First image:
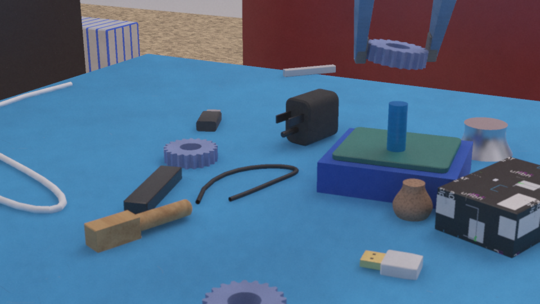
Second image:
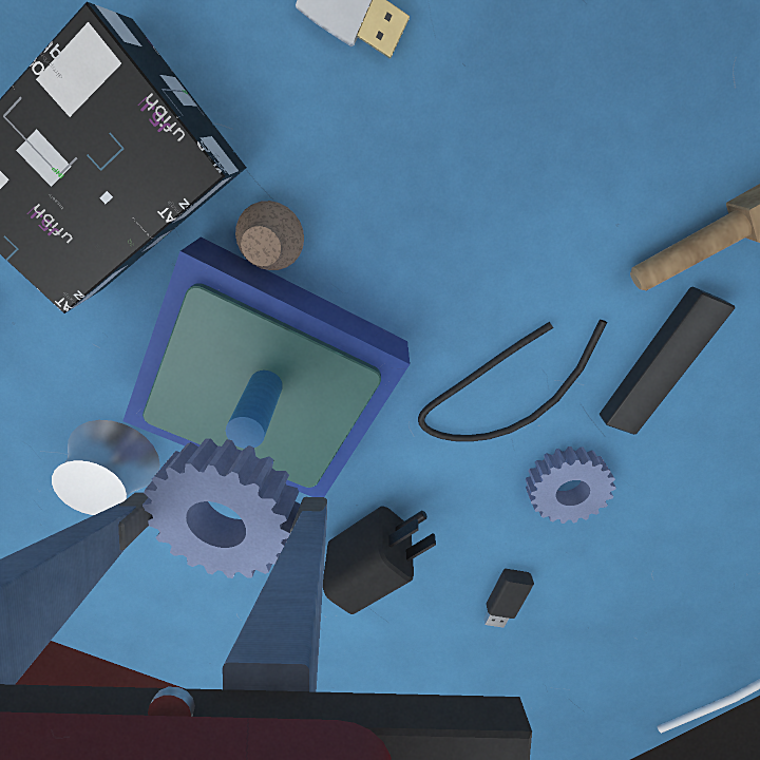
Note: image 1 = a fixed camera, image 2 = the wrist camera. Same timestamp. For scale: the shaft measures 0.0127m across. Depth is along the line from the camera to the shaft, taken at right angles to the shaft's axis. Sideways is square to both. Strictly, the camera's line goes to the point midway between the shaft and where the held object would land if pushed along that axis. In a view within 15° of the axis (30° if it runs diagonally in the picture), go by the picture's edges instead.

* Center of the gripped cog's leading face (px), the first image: (394, 61)
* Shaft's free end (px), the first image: (398, 103)
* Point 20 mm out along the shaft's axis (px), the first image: (400, 74)
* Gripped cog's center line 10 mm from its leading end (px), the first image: (397, 46)
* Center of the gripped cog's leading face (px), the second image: (232, 497)
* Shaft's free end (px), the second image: (245, 433)
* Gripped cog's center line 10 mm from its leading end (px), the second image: (216, 523)
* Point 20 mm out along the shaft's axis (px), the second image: (227, 473)
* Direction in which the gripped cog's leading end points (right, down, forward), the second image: [0.14, -0.47, 0.87]
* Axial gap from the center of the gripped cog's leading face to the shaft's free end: 27.7 mm
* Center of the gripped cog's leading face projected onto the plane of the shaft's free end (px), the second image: (255, 438)
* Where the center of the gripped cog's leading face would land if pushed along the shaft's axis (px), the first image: (392, 102)
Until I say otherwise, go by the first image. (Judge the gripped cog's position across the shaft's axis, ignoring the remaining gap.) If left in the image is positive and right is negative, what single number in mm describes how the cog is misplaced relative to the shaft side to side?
+3.7 mm
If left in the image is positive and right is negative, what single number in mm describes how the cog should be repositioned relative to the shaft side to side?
-3.7 mm
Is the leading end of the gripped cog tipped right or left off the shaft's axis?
Left
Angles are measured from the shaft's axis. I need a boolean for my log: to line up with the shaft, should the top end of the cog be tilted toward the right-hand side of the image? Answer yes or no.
no
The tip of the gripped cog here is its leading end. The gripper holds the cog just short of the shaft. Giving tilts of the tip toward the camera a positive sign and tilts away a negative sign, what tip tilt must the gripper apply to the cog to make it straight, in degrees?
-2°
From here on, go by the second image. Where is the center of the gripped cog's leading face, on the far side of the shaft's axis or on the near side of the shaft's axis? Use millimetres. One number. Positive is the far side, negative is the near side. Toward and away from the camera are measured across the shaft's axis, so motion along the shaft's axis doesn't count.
0.6
